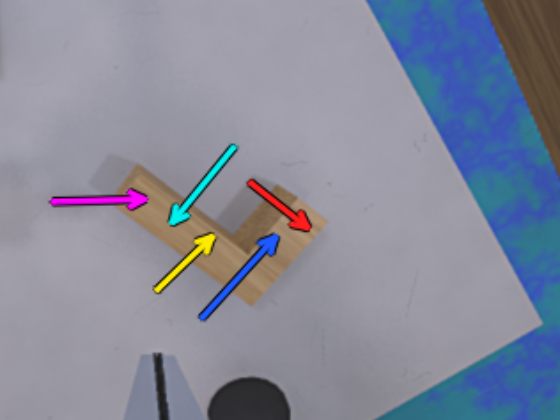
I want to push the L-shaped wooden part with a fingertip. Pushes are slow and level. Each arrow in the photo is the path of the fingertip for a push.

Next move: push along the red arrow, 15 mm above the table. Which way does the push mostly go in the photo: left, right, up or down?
right

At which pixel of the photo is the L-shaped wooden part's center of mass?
(218, 231)

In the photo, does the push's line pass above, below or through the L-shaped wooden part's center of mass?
Above it

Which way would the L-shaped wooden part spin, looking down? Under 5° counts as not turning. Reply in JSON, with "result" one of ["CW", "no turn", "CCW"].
{"result": "CW"}
